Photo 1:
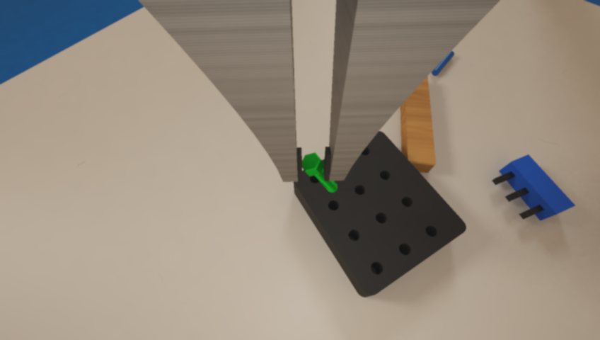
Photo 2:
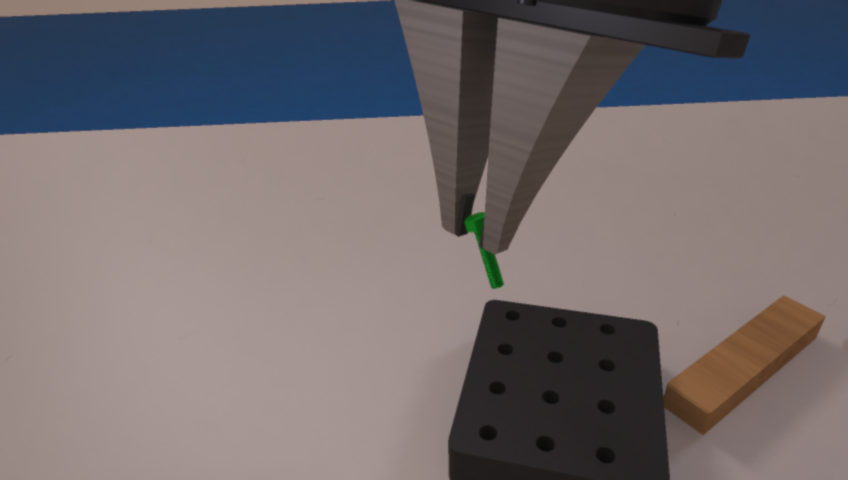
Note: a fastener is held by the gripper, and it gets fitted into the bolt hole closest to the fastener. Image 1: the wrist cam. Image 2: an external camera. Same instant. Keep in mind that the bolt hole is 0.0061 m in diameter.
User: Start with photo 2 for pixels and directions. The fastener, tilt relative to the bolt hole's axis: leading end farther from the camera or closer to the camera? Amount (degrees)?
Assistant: 17° closer
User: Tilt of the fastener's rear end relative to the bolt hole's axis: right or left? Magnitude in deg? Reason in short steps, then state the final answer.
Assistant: Leading end at (497, 286)
20 mm back along its center line: (481, 232)
If it were straight, that would be at (499, 238)
The difference has a component of 19.1 px left
At about 3.0 px/mm, that's 19.1 / 3.0 = 6.4 mm
Its rear end leans asin(6.4 / 20) = 19° that way, so its leading end points right
Answer: 19° left
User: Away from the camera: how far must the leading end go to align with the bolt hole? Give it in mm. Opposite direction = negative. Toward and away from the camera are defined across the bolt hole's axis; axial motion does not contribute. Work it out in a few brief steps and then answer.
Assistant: Photo 2: leading end at (497, 286), bolt hole at (505, 349)
Photo 1: leading end at (332, 187), bolt hole at (333, 205)
Let g be the gap along the axis, d the offset away from photo 2's camera, and s the offset to the right in photo 2
s ≈ -4.0 mm
In photo 2 it looks 21.4 mm out along the axis: 0.72 g + 0.69 d + 0.01 s = 21.4
In photo 1 it looks -2.4 mm across the axis (right is positive): -0.81 d + 0.58 s = -2.4
Solving: g = 29.7 mm, d = 0.1 mm
Answer: -0.1
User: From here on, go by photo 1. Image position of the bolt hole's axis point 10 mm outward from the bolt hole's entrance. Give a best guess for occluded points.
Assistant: (335, 198)
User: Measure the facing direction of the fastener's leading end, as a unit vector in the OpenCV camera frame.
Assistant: [0.43, 0.44, 0.79]
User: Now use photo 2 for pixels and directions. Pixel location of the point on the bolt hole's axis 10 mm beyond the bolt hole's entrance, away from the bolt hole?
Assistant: (506, 329)
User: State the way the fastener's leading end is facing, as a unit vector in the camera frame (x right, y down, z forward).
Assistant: [0.30, 0.92, 0.24]
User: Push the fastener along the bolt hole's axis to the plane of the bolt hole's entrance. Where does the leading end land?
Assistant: (494, 348)
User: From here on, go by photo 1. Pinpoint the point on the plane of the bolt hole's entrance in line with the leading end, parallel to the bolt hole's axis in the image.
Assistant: (327, 209)
